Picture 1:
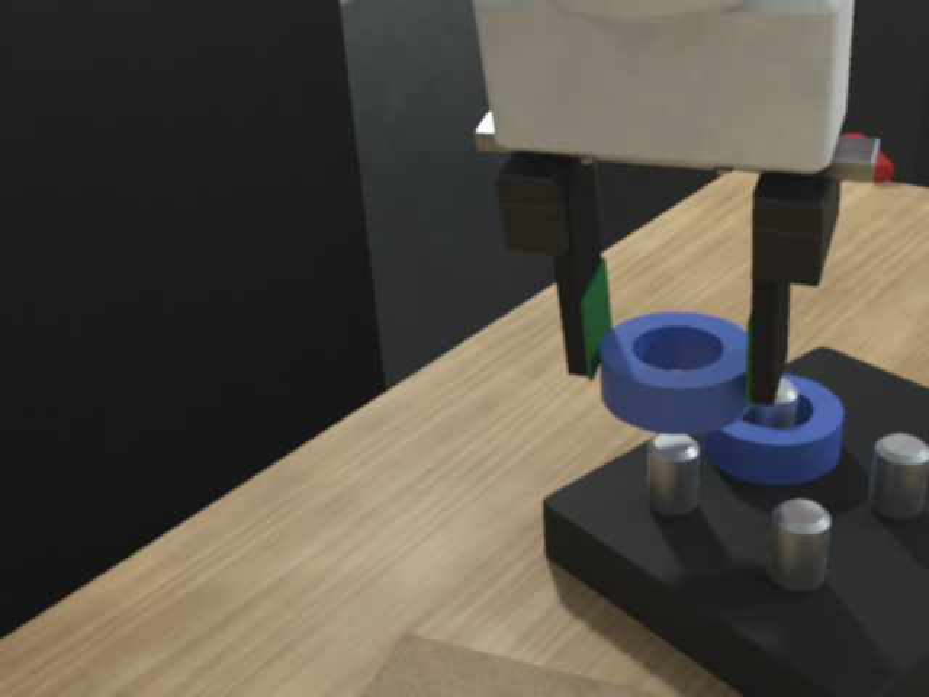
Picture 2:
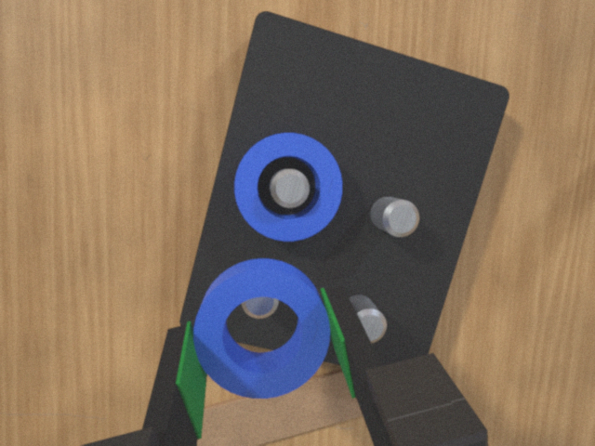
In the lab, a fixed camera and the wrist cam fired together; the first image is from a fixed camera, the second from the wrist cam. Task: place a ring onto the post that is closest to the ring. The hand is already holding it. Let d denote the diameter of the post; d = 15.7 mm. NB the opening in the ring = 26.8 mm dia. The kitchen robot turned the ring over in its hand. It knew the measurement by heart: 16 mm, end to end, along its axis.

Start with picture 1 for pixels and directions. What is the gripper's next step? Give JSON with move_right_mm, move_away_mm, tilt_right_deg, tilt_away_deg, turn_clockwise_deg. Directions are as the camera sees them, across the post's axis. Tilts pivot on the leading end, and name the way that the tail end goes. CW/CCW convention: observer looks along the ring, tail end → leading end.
{"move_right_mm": -0.7, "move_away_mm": 0.9, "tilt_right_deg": 0, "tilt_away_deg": 1, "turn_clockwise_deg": 0}
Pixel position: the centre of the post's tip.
(673, 442)
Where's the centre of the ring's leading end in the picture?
(676, 393)
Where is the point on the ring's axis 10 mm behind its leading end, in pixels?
(677, 364)
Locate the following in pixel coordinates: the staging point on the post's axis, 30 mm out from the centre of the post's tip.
(675, 358)
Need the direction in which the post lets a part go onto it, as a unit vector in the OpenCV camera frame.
[0.07, 0.87, 0.48]
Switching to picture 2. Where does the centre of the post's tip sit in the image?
(259, 301)
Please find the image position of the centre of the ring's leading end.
(262, 318)
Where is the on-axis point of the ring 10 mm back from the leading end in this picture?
(262, 328)
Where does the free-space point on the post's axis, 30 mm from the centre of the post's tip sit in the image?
(259, 328)
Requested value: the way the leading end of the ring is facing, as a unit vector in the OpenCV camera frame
[-0.09, -0.14, 0.99]
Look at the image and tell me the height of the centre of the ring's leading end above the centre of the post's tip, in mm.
18.4
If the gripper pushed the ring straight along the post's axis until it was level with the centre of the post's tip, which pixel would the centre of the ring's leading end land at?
(262, 302)
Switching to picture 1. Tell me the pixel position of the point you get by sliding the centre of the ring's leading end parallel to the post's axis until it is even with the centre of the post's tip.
(675, 443)
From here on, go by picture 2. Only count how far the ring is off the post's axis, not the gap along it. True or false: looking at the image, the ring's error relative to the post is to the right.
True
